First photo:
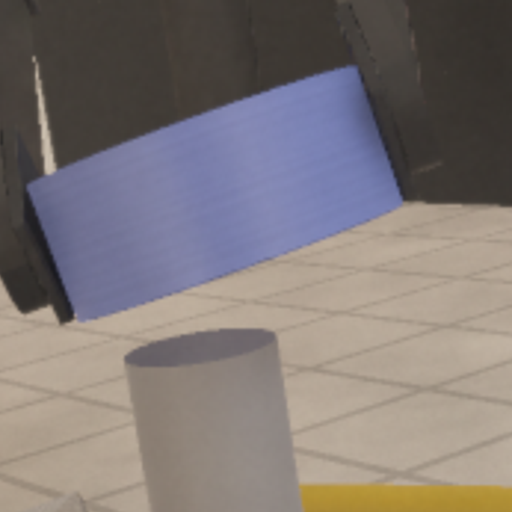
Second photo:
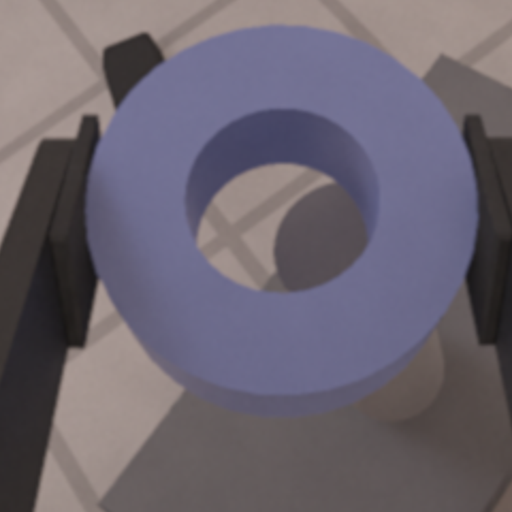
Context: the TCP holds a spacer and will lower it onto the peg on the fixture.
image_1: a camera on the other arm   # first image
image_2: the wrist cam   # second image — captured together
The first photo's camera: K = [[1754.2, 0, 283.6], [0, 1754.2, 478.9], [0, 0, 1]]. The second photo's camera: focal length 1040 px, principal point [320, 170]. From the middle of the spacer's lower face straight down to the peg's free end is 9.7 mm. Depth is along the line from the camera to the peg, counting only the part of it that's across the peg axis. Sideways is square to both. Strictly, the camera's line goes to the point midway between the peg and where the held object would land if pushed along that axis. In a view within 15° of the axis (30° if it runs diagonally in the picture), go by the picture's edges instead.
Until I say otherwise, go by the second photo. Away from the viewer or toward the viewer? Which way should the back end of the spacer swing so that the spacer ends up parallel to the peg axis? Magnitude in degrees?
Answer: away, 11°
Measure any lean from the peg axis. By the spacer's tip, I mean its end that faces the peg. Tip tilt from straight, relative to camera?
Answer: 11° away from the camera.
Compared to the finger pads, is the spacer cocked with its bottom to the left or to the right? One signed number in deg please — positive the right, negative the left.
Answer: 0
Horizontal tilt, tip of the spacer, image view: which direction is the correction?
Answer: Right
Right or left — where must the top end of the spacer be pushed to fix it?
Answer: It must be pushed to the left.
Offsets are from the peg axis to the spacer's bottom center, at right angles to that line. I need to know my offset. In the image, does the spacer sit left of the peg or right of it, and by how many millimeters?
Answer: Left of it, 7.6 mm
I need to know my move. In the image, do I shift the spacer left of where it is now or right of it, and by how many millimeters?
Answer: Right of it, 7.6 mm
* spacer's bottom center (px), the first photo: [240, 263]
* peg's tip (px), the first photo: [200, 346]
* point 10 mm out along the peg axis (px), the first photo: [188, 272]
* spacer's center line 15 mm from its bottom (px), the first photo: [201, 155]
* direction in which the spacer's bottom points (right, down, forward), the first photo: [0.34, 0.93, 0.16]
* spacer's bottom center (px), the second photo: [283, 244]
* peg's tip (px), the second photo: [343, 245]
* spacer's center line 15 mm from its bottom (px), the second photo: [282, 208]
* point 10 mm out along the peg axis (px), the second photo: [332, 216]
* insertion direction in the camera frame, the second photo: [0.17, 0.45, 0.88]
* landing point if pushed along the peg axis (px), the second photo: [296, 270]
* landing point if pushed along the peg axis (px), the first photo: [251, 334]
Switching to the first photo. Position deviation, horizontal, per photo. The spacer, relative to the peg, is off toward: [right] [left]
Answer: Right
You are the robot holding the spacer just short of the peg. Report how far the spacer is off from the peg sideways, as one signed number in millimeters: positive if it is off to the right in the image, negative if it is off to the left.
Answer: +7.0 mm
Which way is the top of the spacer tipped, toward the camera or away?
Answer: away
